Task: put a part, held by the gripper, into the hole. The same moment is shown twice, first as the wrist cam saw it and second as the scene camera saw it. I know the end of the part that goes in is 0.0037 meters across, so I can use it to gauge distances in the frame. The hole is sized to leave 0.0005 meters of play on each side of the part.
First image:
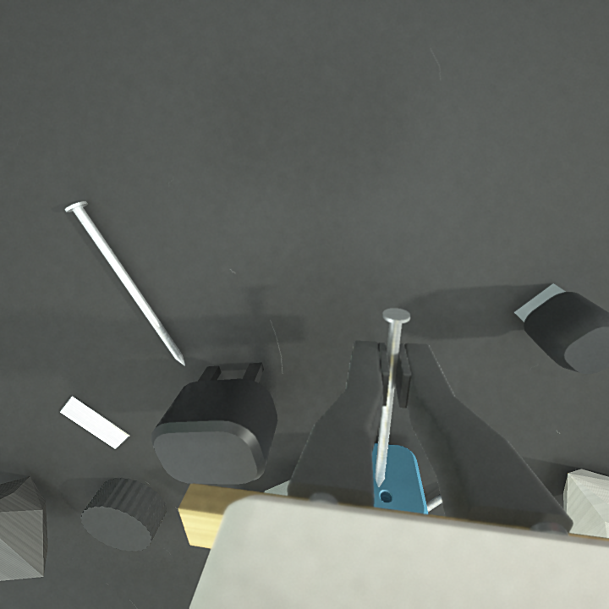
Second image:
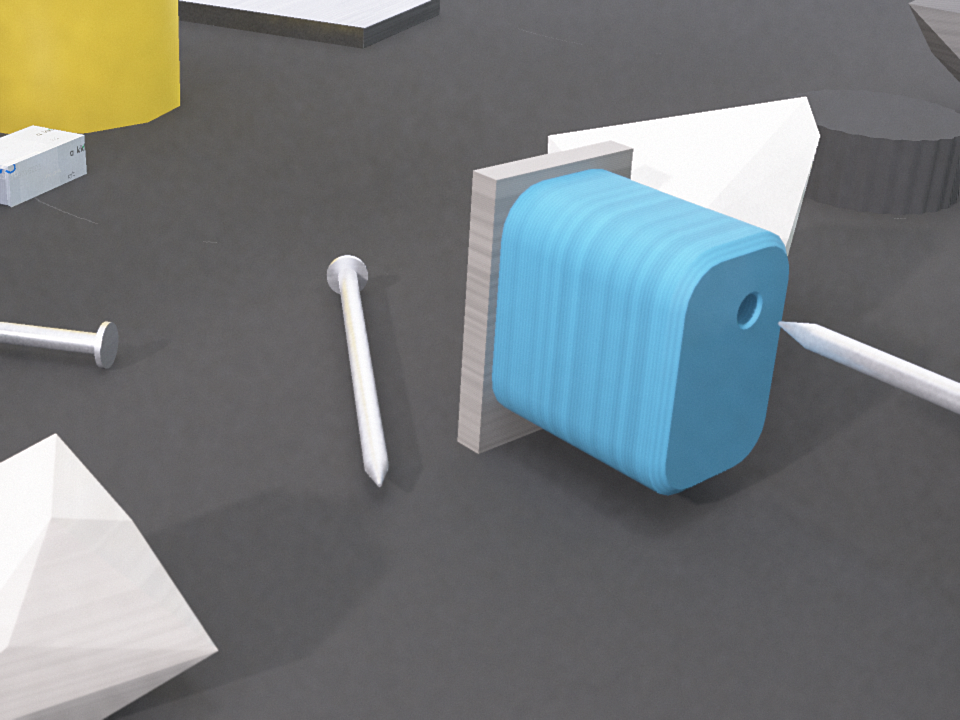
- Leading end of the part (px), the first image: (378, 486)
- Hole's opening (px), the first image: (385, 496)
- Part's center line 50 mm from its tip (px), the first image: (388, 392)
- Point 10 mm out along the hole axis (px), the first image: (387, 480)
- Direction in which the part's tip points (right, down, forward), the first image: [0.04, 0.90, 0.43]
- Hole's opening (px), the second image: (749, 310)
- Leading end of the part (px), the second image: (779, 323)
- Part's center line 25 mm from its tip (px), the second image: (935, 388)
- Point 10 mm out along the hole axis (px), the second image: (808, 334)
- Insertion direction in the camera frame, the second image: [-0.67, -0.36, 0.65]
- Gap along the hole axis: 0.3 cm
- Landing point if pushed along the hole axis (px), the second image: (761, 315)
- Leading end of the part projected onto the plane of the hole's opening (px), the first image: (378, 491)

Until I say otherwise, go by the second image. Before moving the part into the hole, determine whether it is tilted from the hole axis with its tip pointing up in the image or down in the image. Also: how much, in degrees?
0°

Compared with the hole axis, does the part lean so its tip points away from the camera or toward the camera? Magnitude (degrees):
0°

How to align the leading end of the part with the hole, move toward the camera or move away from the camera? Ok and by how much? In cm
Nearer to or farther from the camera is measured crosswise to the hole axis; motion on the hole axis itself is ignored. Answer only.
Toward, 0.3 cm
